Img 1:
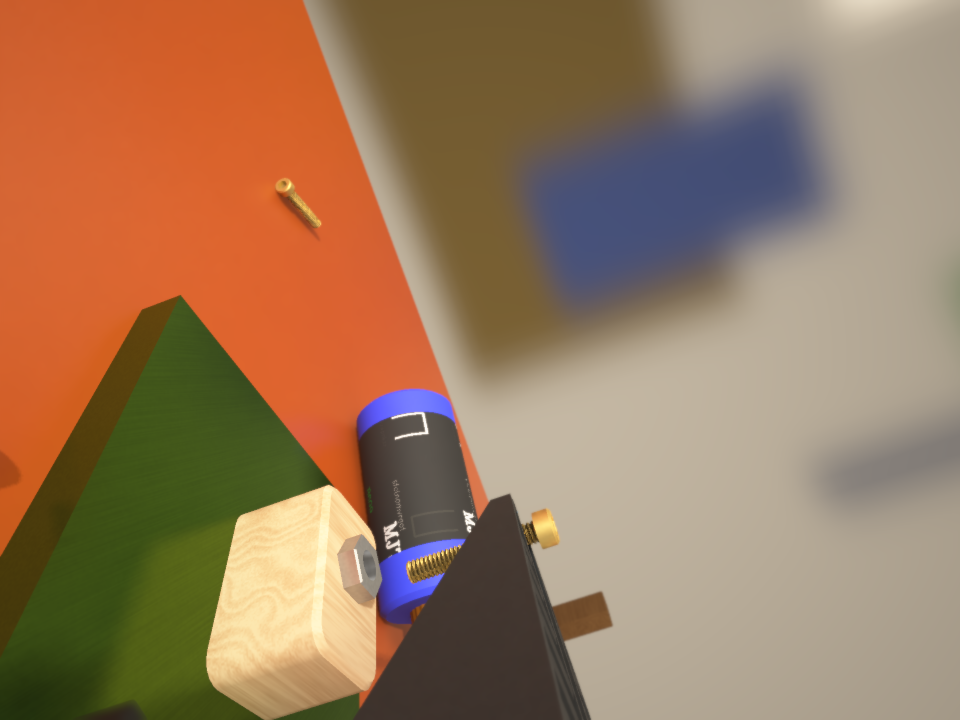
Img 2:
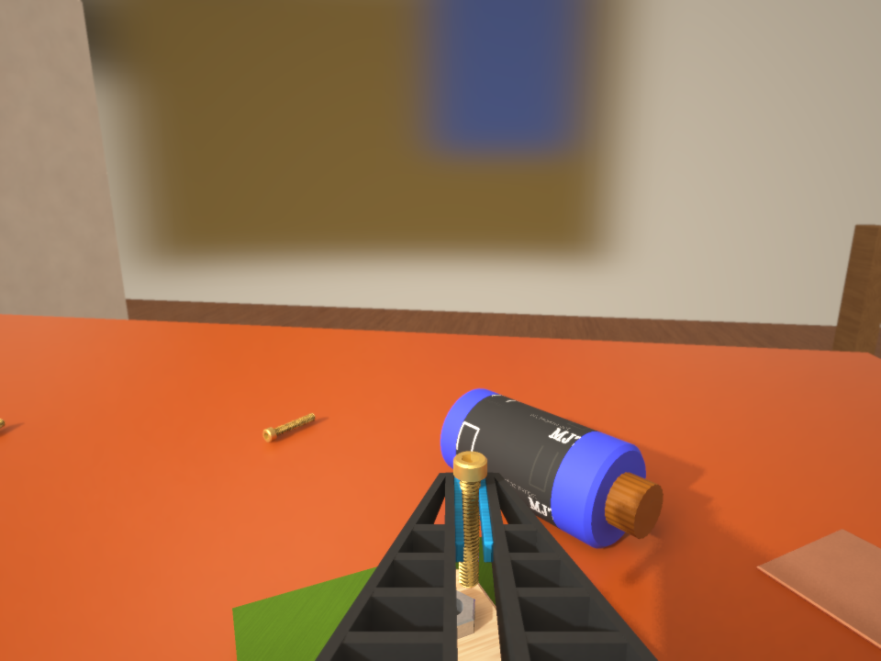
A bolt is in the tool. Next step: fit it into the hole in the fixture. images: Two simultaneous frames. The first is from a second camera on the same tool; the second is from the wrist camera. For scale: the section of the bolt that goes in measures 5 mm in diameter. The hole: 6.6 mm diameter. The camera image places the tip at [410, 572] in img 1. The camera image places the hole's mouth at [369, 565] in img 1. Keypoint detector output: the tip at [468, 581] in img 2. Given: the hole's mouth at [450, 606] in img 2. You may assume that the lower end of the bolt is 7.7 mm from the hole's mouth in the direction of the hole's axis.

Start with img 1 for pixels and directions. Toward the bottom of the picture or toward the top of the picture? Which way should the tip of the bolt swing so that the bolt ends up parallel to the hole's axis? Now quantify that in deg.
0 degrees
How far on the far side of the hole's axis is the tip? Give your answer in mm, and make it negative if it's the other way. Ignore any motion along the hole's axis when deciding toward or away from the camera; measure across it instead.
1.7
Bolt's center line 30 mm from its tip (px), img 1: [541, 529]
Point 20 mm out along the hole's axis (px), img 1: [456, 536]
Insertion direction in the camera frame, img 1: [-0.94, 0.33, 0.08]
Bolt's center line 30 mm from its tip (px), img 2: [470, 469]
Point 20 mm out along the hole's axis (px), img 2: [450, 535]
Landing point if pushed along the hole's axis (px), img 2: [468, 608]
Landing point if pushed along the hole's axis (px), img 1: [377, 583]
